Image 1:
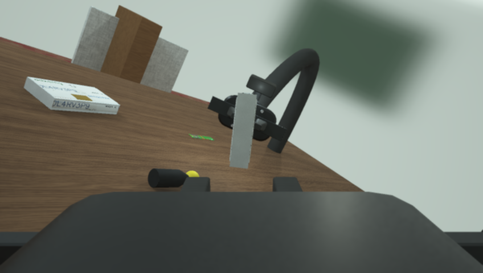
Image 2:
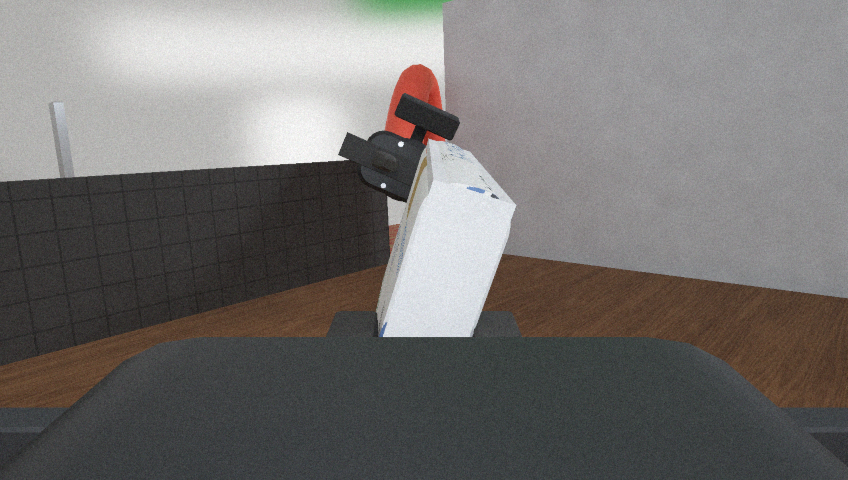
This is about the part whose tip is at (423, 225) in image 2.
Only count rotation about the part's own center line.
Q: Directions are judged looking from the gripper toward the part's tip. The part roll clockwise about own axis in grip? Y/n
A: Yes

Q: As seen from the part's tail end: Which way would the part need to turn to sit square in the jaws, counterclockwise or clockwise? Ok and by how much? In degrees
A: Counterclockwise, 17°

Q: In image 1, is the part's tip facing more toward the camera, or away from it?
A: Toward
